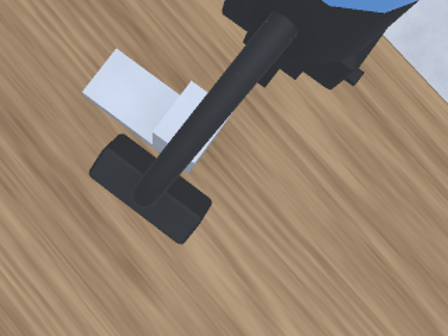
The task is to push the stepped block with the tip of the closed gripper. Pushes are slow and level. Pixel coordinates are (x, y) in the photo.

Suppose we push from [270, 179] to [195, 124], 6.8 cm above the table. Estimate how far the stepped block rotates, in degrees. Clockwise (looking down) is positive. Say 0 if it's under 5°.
0
